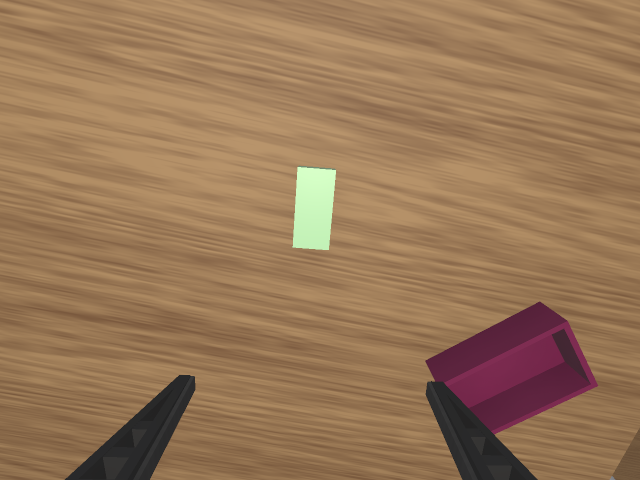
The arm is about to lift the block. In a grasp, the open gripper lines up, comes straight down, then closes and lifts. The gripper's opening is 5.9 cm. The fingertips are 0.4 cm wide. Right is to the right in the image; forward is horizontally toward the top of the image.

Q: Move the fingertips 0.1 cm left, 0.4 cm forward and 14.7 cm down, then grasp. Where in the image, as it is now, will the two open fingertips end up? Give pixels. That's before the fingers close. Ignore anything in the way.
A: (271, 230) and (358, 232)

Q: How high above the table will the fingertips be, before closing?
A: 0.3 cm

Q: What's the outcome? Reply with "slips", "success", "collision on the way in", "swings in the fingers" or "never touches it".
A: success
